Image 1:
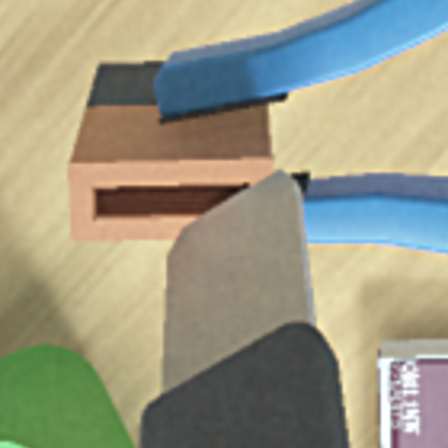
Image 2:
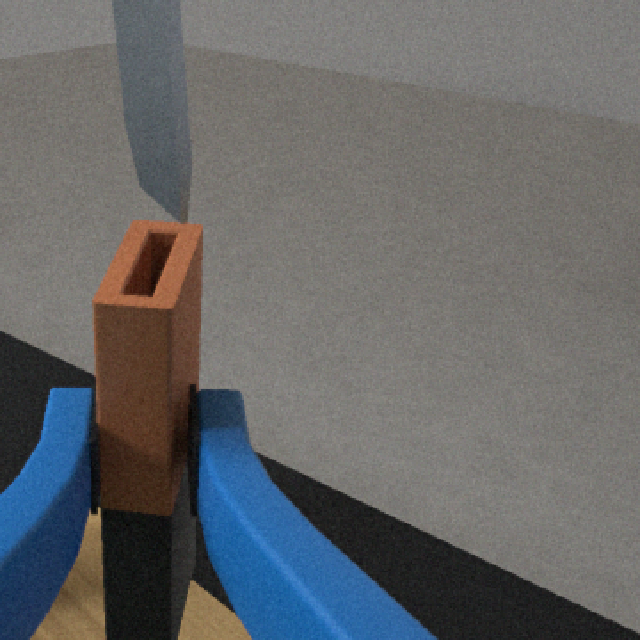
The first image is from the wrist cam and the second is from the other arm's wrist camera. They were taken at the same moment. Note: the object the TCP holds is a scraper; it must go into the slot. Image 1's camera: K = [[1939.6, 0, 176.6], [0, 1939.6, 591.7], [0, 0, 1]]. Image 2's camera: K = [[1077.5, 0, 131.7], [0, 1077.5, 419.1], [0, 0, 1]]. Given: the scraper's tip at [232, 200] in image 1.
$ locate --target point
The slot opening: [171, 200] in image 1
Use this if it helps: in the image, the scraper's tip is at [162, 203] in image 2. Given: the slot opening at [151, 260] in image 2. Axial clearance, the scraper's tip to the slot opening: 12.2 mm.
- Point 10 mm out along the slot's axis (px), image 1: [169, 220]
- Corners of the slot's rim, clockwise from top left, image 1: [93, 187], [248, 183], [249, 213], [94, 217]
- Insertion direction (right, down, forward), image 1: [0.02, -0.45, 0.89]
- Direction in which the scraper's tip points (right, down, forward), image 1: [0.01, -0.53, 0.85]
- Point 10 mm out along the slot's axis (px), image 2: [151, 194]
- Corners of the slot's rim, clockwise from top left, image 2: [150, 230], [177, 231], [152, 295], [121, 293]
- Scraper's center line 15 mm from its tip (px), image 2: [151, 88]
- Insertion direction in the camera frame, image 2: [0.01, 0.84, 0.55]
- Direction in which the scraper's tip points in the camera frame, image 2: [0.10, 0.84, 0.54]
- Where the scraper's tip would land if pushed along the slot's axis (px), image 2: [162, 288]
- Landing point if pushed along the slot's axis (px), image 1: [232, 176]
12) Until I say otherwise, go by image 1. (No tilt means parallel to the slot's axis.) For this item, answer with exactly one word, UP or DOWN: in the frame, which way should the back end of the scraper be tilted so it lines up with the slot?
UP
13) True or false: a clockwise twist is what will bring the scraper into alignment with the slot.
True
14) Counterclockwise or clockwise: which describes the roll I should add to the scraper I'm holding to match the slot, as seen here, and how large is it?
Clockwise, 31°.
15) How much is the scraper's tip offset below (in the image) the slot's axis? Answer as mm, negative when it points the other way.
-3.4
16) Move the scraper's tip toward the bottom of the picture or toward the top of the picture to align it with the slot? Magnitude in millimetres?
3.4 mm down
